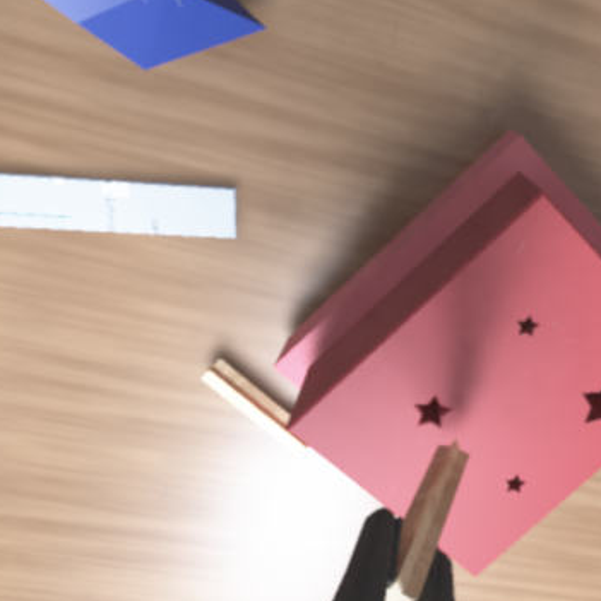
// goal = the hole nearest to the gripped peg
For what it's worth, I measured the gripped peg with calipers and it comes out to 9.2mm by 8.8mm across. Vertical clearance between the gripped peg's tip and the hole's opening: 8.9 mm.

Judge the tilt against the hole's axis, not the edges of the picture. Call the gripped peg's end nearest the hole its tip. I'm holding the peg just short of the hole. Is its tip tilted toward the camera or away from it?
Away from the camera.
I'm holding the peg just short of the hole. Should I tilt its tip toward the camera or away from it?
Toward the camera.
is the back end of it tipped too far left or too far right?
left
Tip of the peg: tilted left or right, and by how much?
Right by 18°
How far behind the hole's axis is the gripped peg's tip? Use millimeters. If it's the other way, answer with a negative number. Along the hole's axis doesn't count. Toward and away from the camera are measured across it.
7.7
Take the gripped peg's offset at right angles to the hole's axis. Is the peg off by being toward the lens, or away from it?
Away from the lens, 7.7 mm.
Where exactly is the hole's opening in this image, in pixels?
(432, 412)
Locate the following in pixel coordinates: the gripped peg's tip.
(453, 453)
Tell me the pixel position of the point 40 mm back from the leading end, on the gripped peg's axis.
(407, 566)
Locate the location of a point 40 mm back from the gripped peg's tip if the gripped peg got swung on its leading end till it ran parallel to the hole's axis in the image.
(467, 580)
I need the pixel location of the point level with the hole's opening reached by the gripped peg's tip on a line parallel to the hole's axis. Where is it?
(451, 433)
